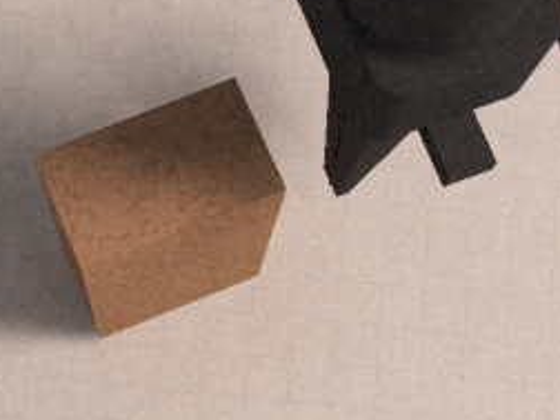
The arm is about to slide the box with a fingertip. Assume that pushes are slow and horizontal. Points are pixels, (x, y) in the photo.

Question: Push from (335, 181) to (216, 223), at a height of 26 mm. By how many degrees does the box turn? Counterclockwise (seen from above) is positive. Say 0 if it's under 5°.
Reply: 0
